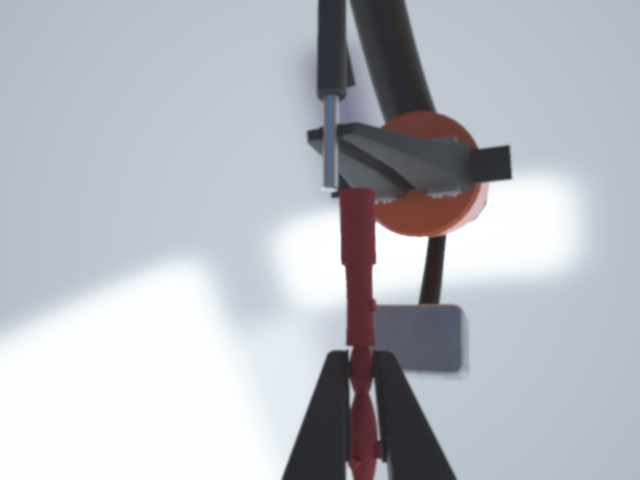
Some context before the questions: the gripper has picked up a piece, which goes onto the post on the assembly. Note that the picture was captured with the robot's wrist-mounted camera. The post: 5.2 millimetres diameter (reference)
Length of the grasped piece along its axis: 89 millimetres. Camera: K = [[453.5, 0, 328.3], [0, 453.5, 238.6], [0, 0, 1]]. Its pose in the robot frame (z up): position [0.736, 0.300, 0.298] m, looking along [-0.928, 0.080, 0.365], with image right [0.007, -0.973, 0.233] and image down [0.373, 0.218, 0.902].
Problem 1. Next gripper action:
Shift the piece 8.5 mm left and 0.9 mm towards the camera. Then push it straight on.
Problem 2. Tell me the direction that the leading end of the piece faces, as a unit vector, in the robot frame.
[-0.51, -0.19, -0.84]
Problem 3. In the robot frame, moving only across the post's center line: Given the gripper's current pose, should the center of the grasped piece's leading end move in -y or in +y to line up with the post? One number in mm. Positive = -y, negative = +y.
-8.2
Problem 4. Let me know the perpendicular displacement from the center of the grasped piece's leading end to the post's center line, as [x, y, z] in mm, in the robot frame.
[0.4, 8.2, -2.4]
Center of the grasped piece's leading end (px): (356,191)
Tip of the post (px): (330,190)
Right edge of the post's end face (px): (337,190)
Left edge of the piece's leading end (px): (339,192)
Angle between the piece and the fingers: 57°
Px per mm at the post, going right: 3.1
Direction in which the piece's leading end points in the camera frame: [-0.01, -0.99, 0.16]
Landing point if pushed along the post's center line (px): (356,190)
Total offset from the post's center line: 8.6 mm
